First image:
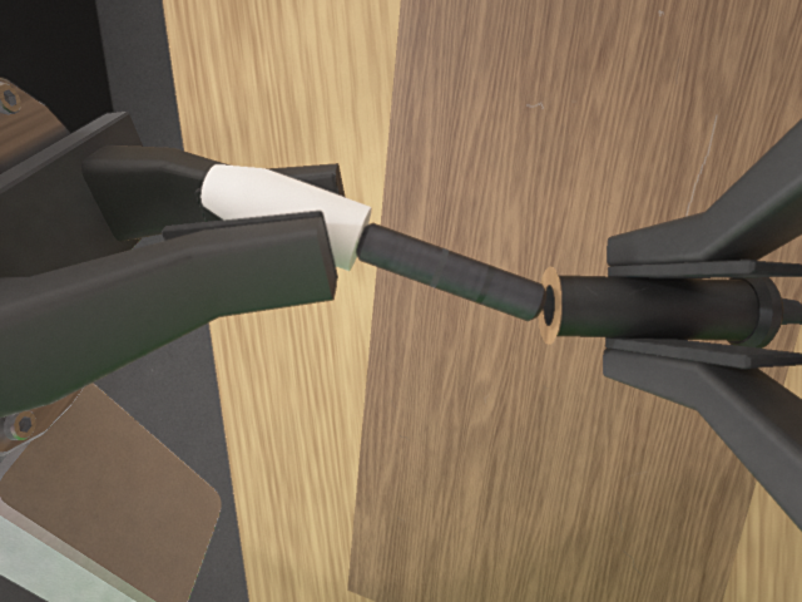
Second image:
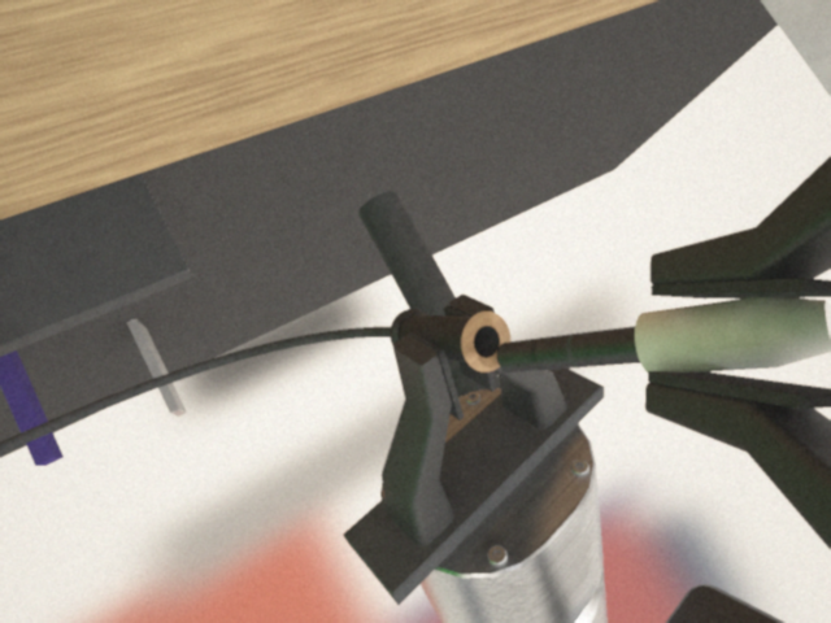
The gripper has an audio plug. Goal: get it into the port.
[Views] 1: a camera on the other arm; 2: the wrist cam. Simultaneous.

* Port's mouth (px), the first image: [549, 305]
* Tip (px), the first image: [540, 304]
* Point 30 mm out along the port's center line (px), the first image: [367, 300]
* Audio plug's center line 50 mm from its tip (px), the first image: [238, 195]
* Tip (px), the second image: [503, 357]
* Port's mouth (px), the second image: [486, 341]
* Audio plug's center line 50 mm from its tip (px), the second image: [792, 329]
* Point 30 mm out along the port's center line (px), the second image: [599, 354]
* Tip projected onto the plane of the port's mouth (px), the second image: [495, 356]
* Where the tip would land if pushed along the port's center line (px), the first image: [556, 305]

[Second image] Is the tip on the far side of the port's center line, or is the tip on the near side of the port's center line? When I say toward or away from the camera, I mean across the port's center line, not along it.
Far side

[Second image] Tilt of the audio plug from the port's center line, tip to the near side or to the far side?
Near side

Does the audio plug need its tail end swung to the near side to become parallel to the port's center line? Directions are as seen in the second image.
Yes

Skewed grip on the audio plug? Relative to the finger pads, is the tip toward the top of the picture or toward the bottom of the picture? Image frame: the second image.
Down

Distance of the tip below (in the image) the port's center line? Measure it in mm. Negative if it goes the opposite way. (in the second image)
3

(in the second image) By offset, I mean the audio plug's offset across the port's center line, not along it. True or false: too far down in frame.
True

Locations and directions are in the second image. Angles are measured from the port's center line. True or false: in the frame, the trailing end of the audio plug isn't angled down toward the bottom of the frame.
True

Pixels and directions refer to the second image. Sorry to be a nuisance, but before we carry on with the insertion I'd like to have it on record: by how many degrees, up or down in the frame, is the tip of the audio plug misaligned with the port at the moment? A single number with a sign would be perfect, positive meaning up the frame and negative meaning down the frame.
-11°

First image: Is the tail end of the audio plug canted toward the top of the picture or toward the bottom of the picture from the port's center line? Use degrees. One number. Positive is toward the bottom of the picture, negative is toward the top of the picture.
-18
